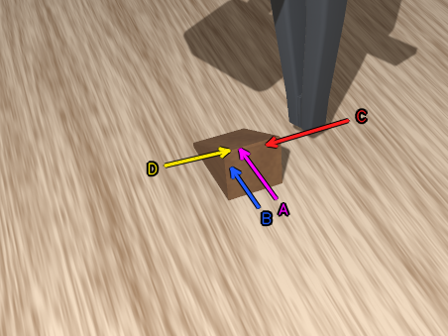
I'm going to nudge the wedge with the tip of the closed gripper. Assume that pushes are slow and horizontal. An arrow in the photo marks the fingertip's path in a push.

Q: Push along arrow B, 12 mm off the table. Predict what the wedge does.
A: It slides, and turns clockwise by about 20° (seen from above).
